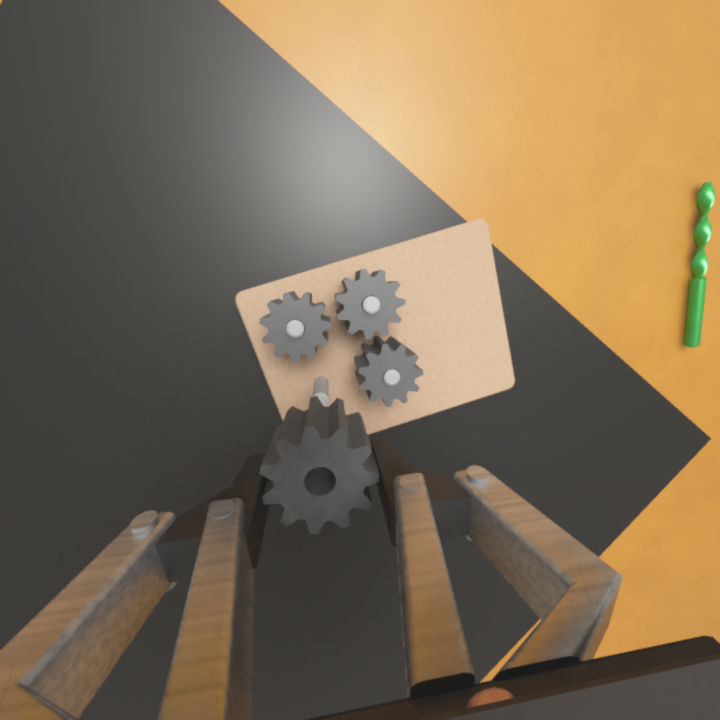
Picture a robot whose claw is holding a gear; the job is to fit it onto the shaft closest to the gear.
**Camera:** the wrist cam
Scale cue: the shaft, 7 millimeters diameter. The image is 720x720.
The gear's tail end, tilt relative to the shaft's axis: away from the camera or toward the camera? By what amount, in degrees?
3 degrees toward

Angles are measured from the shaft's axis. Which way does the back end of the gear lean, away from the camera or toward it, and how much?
Toward the camera, 3 degrees.

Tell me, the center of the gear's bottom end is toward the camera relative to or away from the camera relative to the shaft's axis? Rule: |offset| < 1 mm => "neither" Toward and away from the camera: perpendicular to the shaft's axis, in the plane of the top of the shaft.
neither

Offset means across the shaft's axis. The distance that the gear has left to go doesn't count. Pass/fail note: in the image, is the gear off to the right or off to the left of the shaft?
Off to the right

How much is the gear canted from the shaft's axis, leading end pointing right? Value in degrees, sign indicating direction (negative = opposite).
1

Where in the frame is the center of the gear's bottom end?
[322, 439]

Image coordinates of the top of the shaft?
[320, 401]

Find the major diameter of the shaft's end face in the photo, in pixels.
12

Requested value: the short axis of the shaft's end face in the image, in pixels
11

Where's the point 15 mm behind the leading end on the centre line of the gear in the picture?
[321, 464]

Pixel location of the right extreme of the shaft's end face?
[326, 401]

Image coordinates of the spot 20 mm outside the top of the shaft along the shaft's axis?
[319, 421]

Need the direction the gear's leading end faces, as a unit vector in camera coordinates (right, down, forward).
[-0.10, -0.19, 0.98]

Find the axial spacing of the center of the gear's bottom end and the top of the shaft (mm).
34.8

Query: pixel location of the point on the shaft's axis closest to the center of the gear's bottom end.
[318, 441]

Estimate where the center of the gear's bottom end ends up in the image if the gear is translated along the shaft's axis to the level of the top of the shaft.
[323, 399]
